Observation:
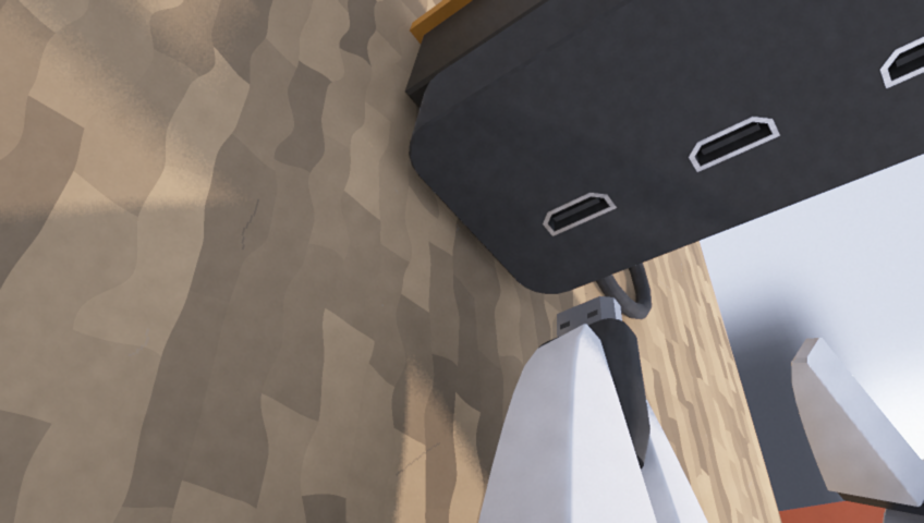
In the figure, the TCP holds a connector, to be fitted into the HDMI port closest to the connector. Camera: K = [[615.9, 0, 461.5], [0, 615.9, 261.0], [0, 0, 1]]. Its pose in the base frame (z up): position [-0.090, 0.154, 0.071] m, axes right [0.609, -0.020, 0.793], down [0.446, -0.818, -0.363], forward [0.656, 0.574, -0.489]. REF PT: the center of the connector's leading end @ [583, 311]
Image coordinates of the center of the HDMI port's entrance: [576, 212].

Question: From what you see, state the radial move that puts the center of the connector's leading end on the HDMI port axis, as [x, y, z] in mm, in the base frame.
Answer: [-5.0, 1.1, 1.9]
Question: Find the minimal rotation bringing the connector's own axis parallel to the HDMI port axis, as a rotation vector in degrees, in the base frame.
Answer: [3, -1, 3]
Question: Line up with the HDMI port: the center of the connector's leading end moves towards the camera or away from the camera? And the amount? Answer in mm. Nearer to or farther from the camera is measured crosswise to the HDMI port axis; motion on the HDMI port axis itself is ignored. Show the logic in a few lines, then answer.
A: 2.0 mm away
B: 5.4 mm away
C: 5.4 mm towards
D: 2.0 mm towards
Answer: Tip at [583, 311], HDMI port at [576, 212]
Gap along the axis ≈ 24.4 mm
Pushed straight in, it lands at [580, 230]
Its miss has a component of 17.9 px away from the camera
Scale that way ≈ 3.31 px/mm
Offset = 17.9 / 3.31 = 5.4 mm
Final answer: C
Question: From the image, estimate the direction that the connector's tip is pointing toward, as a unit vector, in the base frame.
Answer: [0.26, 0.97, -0.05]
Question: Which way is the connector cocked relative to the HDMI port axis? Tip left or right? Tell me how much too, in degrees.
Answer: 1° left
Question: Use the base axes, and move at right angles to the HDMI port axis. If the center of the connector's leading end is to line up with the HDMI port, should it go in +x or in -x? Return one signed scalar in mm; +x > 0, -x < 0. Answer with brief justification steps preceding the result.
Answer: Move right ≈ -0.8 mm, along [0.46, -0.10, 0.88]
Move away from the camera ≈ -5.4 mm, along [0.86, -0.19, -0.47]
x: -0.8 × 0.46 + -5.4 × 0.86 = -5.0 mm
Final answer: -5.0
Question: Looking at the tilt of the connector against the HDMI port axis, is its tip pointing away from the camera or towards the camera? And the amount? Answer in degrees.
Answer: 4° away
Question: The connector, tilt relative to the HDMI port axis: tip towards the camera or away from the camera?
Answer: away
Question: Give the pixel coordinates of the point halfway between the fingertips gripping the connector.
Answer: [589, 365]
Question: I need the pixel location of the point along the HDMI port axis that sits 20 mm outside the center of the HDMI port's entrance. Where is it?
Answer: [578, 276]
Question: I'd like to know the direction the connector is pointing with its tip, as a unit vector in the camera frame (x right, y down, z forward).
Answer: [0.10, -0.66, 0.75]
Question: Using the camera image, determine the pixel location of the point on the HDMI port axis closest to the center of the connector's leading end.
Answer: [578, 293]
